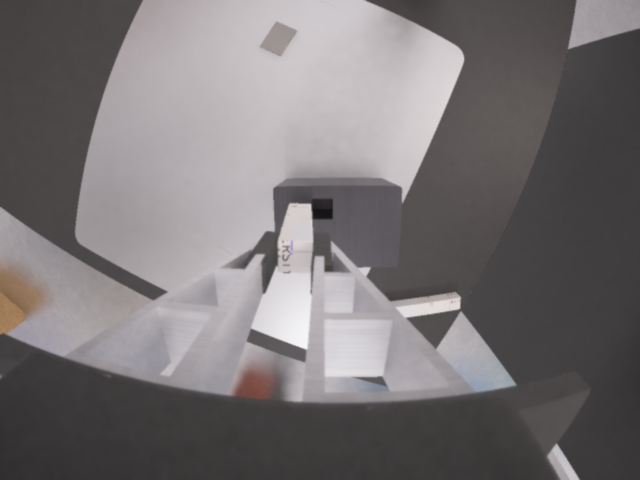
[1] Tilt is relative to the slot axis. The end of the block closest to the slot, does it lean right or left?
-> It leans left.

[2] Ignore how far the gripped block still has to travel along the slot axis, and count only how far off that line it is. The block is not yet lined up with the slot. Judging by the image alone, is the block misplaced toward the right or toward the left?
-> Toward the left

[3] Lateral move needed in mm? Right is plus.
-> 14.7 mm

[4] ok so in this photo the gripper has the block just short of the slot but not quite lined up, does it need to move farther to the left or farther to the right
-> farther to the right
